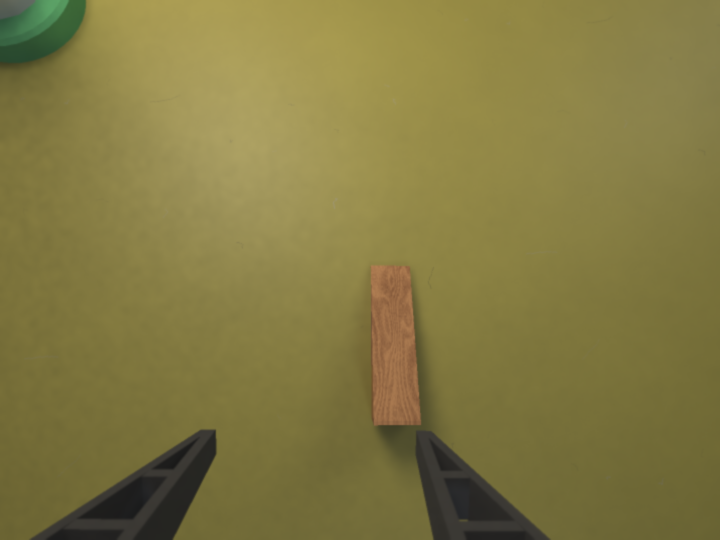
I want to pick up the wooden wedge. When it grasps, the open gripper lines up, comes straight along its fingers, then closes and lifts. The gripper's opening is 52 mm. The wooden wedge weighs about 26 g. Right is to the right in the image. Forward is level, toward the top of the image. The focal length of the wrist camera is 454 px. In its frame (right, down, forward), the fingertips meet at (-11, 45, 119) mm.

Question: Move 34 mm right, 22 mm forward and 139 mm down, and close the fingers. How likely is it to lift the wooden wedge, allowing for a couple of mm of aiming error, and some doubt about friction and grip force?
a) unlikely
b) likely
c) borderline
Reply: b

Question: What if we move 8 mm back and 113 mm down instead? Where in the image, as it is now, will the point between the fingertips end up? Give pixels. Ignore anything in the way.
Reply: (334, 425)

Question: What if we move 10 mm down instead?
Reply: (319, 436)
